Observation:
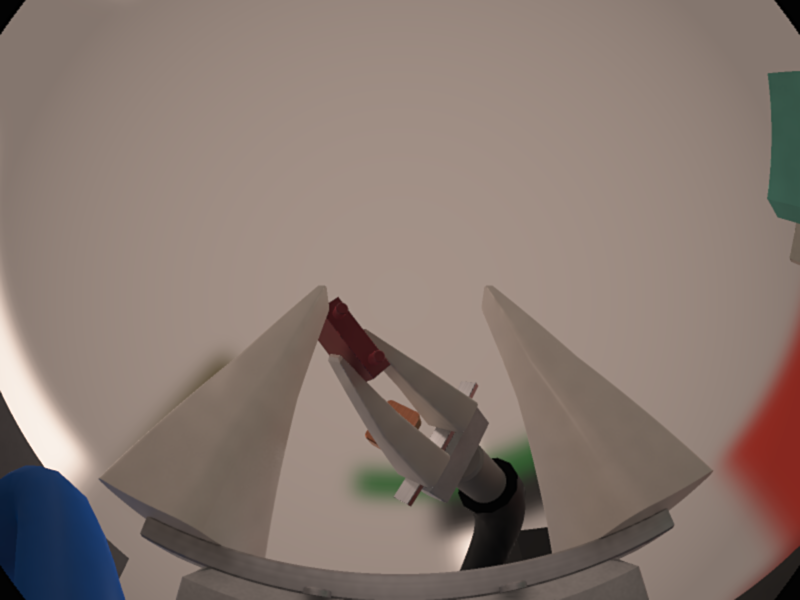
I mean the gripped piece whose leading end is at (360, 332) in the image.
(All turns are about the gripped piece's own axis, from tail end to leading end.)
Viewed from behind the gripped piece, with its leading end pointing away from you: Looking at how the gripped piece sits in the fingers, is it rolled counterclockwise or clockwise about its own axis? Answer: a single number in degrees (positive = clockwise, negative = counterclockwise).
-13
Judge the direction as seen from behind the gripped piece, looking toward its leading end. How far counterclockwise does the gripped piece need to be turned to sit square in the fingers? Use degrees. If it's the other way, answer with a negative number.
-13
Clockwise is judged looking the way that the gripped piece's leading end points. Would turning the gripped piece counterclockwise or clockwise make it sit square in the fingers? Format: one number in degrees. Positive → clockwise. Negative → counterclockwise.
13
